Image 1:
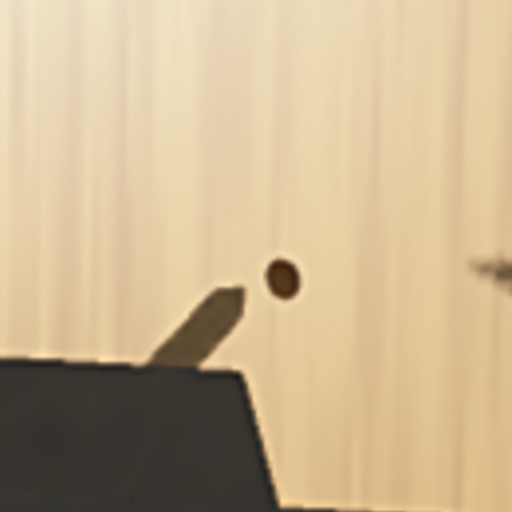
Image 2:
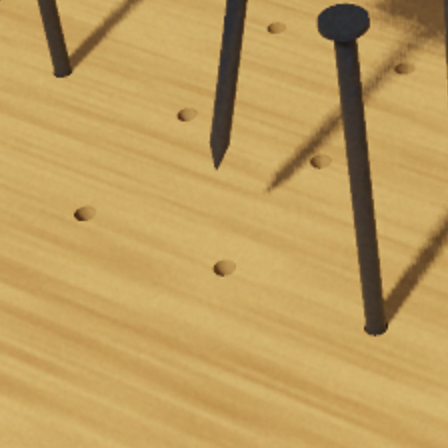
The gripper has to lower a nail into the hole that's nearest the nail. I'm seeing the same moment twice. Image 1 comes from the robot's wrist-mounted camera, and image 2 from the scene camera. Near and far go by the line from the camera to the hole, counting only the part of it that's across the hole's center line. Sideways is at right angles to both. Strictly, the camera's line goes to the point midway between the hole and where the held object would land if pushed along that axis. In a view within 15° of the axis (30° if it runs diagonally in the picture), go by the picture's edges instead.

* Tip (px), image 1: (242, 288)
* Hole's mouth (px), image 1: (283, 279)
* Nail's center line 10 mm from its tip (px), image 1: (200, 334)
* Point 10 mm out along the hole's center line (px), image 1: (210, 306)
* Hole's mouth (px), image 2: (224, 267)
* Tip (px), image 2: (216, 169)
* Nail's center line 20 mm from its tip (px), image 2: (231, 43)
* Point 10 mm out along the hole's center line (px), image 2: (215, 216)
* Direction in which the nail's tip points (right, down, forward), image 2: [-0.17, 0.90, 0.39]
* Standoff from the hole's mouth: 13.6 mm
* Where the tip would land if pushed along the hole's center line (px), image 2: (228, 239)
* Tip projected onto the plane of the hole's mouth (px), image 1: (341, 252)
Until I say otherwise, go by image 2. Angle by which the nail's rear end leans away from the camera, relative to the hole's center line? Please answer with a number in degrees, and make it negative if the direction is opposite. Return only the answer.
9.4
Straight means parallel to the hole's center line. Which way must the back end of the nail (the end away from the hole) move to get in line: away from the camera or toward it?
Toward it
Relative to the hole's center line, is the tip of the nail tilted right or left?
Left
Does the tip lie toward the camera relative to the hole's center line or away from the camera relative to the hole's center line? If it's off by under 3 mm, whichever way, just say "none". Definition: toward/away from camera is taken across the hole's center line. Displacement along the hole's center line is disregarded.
Away
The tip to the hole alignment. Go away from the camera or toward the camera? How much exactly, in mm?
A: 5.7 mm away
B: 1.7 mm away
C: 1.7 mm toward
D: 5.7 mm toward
D
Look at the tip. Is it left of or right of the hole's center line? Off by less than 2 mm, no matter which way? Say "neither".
neither
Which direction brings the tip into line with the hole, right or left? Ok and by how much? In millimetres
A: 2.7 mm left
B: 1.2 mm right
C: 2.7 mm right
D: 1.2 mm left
D
